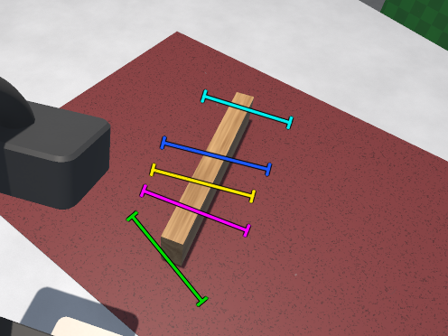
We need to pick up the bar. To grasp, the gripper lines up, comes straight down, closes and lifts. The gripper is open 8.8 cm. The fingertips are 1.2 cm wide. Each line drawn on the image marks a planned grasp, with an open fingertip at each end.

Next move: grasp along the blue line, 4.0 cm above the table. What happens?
The fingers miss it, and close on air.
